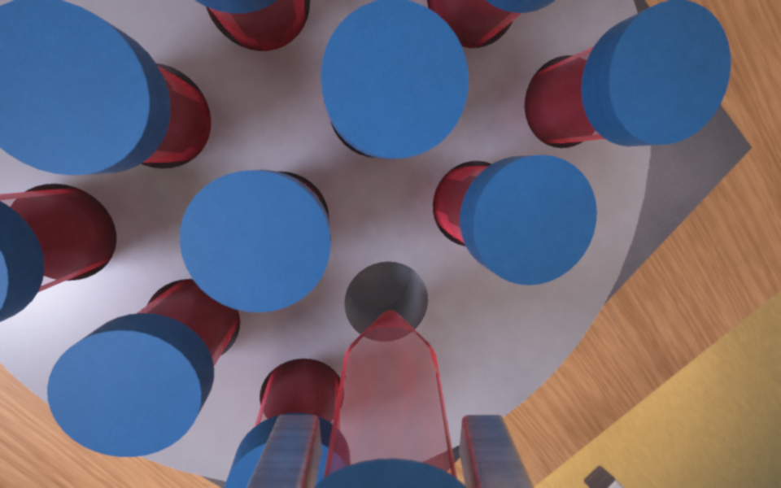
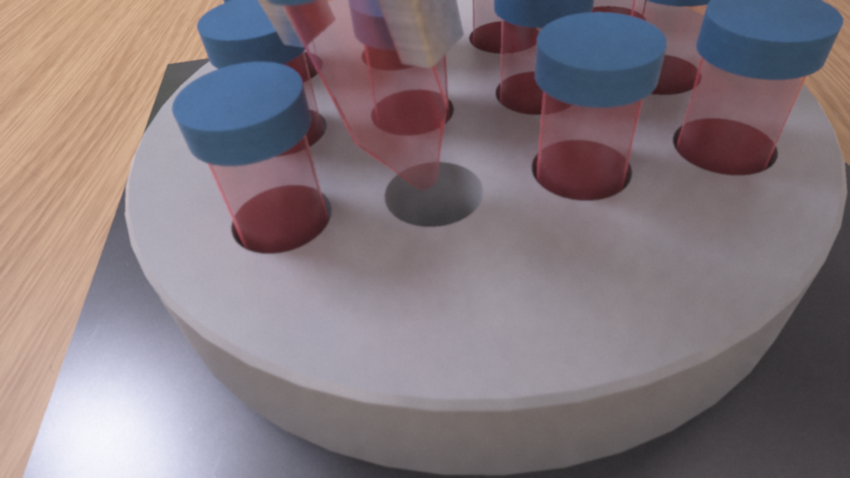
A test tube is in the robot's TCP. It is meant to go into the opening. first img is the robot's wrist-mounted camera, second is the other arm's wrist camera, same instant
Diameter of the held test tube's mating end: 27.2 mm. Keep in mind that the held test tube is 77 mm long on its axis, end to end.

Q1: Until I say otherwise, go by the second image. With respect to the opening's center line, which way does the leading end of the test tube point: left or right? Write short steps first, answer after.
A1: Leading end at (425, 181)
50 mm back along its center line: (362, 32)
If it were straight, that would be at (409, 18)
The difference has a component of 48.6 px left
At about 4.24 px/mm, that's 48.6 / 4.24 = 11.5 mm
Its back end leans asin(11.5 / 50) = 13° that way, so its leading end points right
=> Right
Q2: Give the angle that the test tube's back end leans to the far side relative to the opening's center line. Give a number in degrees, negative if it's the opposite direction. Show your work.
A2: If it were straight, the test tube would be seen about 51° from end-on
It's seen about 49° from end-on
Its back end leans 51 - 49 = 2° to the near side, so its leading end points to the far side
=> -2
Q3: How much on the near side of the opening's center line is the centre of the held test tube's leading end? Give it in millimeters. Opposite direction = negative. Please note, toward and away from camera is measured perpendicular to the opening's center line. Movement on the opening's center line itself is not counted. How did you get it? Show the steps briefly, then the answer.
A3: The second image: leading end at (425, 181), opening at (433, 192)
The first image: leading end at (390, 318), opening at (386, 302)
Let g be the gap along the axis, d the offset away from the second image's camera, and s the offset to the right in the second image
s ≈ -2.0 mm
In the second image it looks 3.4 mm out along the axis: 0.76 g + 0.65 d = 3.4
In the first image it looks 5.6 mm out along the axis: 0.37 g - 0.86 d - 0.36 s = 5.6
Solving: g = 6.8 mm, d = -2.7 mm
=> 2.7
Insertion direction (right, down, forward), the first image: [-0.14, -0.20, 0.97]
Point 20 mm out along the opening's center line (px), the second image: (429, 139)
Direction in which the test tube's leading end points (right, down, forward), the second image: [0.30, 0.63, 0.72]
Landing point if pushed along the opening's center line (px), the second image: (427, 198)
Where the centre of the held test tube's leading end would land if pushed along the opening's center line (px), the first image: (387, 311)
